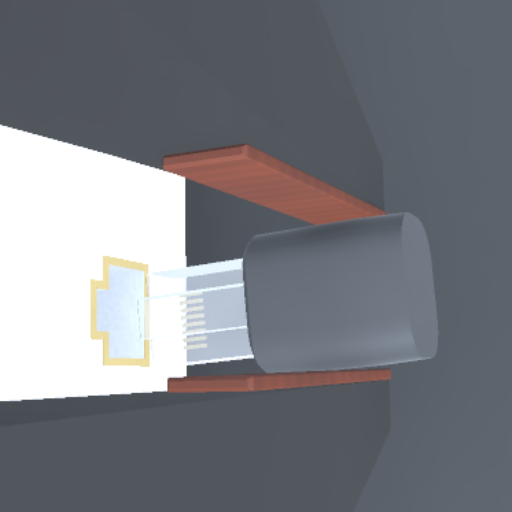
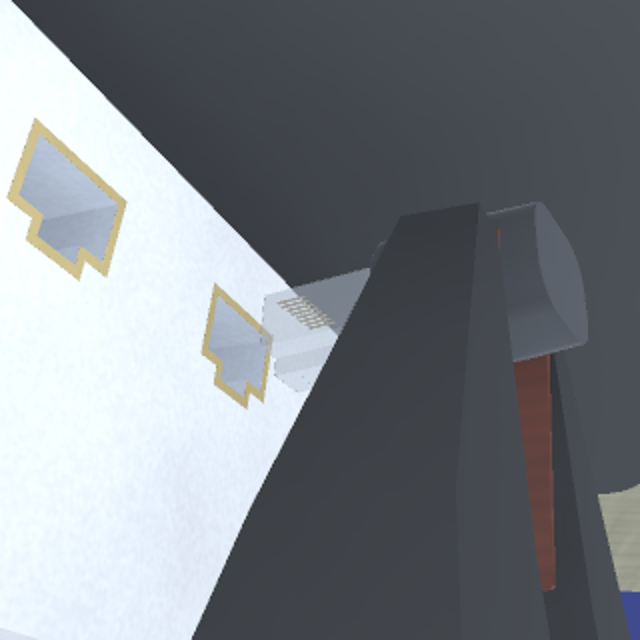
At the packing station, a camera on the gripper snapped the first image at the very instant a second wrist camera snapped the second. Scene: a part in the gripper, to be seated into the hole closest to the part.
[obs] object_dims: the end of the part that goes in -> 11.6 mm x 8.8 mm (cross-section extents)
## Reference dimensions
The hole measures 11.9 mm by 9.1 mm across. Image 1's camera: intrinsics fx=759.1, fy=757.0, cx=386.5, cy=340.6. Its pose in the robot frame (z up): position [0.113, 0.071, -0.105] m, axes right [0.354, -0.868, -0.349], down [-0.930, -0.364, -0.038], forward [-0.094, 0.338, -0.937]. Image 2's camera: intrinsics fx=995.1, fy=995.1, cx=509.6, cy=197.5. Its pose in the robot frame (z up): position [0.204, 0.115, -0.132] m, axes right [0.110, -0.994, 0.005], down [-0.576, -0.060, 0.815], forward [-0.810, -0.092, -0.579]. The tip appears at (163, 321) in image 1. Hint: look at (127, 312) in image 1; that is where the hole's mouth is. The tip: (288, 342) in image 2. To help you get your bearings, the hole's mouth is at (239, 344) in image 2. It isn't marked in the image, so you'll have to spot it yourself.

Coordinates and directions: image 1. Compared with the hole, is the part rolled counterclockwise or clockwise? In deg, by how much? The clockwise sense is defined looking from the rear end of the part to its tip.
1.2 degrees counterclockwise
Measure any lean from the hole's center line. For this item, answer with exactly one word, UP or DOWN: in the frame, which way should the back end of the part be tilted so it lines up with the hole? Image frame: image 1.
DOWN
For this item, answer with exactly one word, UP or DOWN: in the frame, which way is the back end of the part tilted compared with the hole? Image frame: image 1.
UP
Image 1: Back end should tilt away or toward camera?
toward
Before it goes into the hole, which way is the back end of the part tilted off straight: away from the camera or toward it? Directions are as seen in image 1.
The back end is tilted 3.3° away from the camera.
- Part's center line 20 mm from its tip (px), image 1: (306, 301)
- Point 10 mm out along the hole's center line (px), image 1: (191, 308)
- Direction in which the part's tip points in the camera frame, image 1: [-0.95, 0.11, 0.30]
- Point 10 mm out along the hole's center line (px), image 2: (316, 332)
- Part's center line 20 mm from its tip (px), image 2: (442, 303)
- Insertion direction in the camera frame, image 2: [-0.96, 0.18, 0.24]
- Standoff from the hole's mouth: 5.7 mm
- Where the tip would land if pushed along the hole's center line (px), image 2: (245, 348)
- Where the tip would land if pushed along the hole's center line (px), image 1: (127, 323)
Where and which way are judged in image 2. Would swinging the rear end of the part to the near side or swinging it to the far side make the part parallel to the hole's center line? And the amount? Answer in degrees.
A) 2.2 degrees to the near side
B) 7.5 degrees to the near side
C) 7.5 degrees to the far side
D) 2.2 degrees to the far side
D
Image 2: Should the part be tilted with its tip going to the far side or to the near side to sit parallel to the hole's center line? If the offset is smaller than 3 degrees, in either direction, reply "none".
none
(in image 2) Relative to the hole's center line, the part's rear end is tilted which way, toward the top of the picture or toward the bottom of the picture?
Up
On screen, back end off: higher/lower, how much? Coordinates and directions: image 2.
Higher, 4.6°
